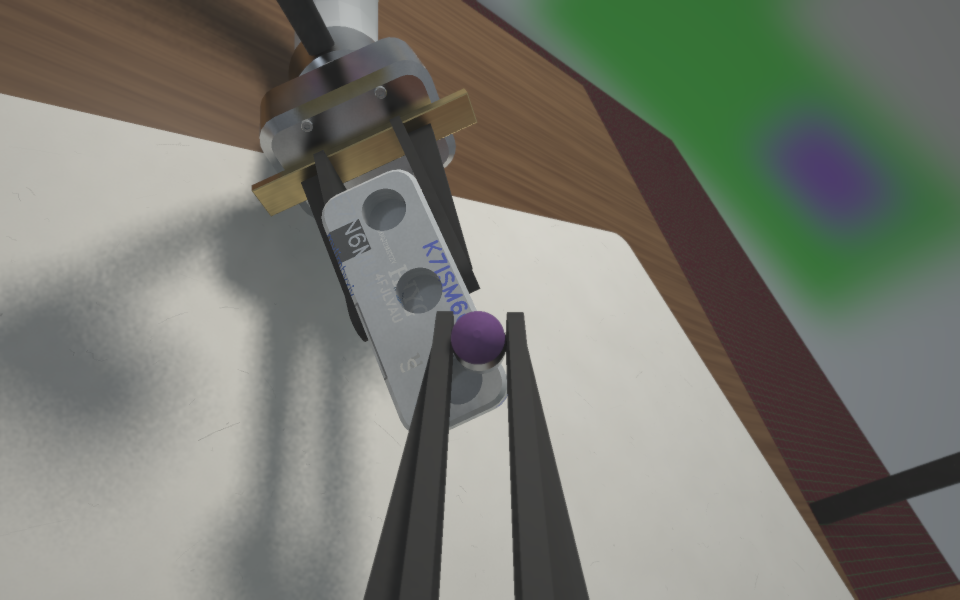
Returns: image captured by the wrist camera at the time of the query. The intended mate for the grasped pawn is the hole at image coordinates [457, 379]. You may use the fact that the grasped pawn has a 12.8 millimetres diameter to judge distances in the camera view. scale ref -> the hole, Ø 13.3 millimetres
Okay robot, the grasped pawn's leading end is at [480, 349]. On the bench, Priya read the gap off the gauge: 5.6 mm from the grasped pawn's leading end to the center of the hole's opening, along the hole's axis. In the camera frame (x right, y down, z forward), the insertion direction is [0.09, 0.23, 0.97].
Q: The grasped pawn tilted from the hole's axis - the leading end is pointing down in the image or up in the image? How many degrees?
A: 2° up
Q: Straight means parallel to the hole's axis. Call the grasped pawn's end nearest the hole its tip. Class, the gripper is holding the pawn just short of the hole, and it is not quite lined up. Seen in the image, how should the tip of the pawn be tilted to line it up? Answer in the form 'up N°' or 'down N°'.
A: down 2°
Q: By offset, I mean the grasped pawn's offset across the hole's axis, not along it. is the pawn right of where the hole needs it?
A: yes
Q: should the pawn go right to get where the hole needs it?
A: no
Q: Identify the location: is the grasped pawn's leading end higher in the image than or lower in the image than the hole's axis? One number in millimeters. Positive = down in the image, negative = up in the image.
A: -7.2
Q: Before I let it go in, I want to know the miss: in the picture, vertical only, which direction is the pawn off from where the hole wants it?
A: Up
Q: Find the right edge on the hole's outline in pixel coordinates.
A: [482, 379]
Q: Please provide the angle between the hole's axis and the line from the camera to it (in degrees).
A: 9
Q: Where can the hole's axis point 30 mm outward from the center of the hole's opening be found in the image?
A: [438, 367]
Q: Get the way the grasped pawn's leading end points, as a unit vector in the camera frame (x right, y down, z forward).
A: [0.03, 0.20, 0.98]
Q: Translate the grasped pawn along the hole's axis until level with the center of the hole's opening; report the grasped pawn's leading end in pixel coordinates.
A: [482, 351]
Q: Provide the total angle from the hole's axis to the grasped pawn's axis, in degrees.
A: 4
